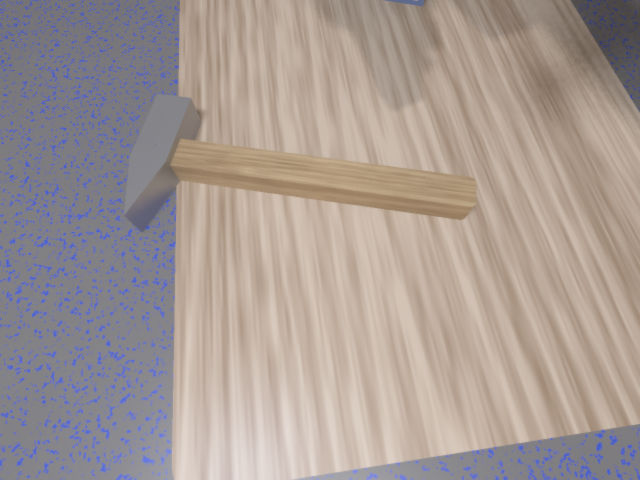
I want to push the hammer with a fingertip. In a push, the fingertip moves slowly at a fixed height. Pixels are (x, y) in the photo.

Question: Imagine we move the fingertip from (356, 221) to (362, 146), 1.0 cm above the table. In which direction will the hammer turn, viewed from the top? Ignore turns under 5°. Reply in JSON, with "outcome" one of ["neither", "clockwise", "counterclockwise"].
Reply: {"outcome": "counterclockwise"}
